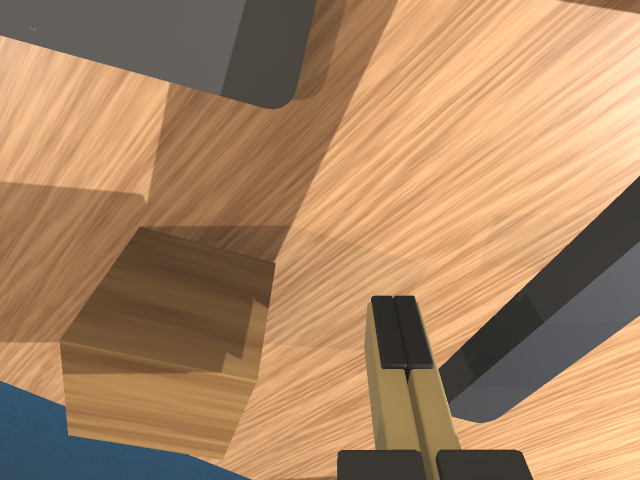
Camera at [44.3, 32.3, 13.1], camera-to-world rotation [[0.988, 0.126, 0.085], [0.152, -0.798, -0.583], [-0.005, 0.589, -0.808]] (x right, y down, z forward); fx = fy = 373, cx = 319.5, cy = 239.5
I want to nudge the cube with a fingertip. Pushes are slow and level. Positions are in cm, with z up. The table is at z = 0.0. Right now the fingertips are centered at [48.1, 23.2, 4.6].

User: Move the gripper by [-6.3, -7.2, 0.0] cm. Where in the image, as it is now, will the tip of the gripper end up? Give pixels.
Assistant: [204, 418]

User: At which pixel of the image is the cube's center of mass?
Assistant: [180, 341]

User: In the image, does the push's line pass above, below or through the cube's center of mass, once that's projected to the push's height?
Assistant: Below it

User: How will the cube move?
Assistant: It slides, and turns clockwise by about 20° (seen from above).

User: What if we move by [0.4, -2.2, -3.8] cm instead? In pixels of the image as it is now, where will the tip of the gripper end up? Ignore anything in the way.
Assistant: [374, 290]

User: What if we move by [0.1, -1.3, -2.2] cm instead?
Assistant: [376, 302]
